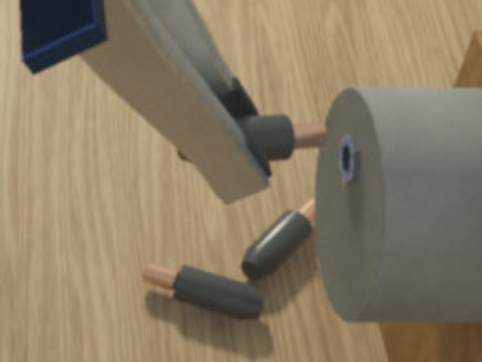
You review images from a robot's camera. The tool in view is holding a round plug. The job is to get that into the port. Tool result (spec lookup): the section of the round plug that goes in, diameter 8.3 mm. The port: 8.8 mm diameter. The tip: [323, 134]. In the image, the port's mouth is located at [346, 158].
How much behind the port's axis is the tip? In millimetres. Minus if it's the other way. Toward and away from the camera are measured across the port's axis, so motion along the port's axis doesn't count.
2
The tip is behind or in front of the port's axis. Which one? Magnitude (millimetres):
2 mm behind
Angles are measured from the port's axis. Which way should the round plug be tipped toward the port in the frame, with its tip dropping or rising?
dropping
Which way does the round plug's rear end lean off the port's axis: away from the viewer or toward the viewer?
toward
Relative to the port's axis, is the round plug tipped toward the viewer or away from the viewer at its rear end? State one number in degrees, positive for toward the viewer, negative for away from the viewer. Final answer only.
14
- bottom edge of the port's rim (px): [346, 172]
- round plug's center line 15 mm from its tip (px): [280, 137]
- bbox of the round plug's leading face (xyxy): [318, 125, 328, 143]
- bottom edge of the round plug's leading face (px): [323, 143]
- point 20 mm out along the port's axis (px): [283, 158]
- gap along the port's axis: 7 mm
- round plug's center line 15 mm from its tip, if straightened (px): [276, 133]
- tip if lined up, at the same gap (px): [324, 158]
